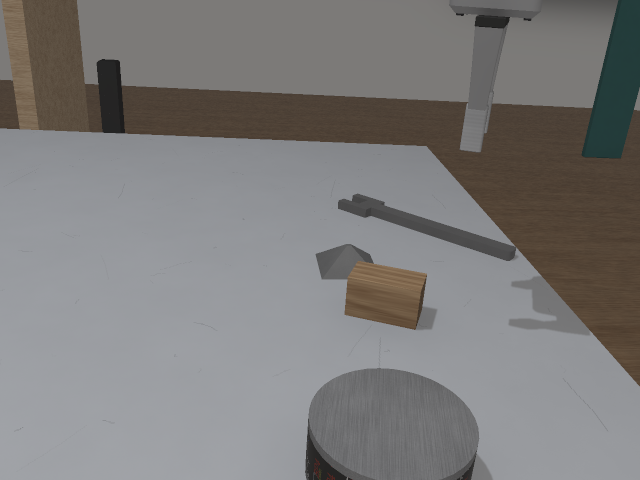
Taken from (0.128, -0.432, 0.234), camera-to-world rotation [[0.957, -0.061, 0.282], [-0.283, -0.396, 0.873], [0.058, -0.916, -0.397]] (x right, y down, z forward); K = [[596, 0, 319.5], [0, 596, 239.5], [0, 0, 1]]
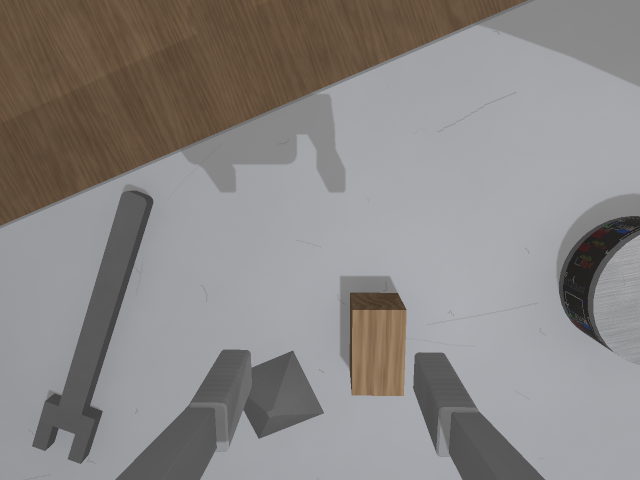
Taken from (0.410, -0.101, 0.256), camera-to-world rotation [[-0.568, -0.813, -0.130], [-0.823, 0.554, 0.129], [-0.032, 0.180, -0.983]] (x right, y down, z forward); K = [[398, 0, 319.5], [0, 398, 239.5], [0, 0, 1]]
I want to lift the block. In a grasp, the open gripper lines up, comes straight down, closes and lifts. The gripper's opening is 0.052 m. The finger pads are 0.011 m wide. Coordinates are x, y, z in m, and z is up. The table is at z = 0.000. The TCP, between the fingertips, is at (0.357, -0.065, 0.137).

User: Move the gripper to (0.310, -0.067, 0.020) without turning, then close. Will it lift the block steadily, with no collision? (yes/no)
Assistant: yes
